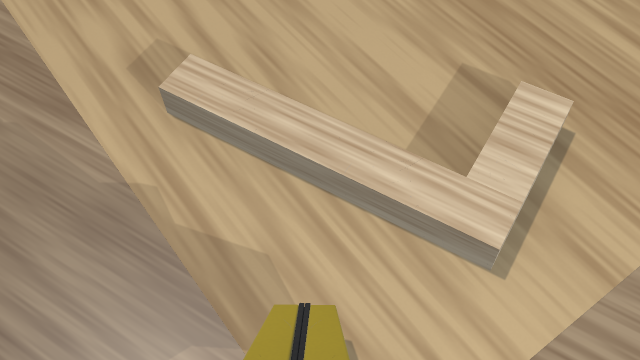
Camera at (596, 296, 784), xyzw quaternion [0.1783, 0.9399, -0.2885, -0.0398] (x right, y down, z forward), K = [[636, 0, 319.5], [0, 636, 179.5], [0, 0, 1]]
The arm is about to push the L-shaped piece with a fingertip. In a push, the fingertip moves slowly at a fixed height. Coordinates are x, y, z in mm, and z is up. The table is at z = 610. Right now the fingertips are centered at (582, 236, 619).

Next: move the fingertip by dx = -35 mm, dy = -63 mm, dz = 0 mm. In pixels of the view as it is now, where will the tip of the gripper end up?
(338, 124)

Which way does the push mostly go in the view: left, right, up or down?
up

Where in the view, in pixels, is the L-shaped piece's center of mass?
(378, 152)

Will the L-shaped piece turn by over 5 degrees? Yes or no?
Yes
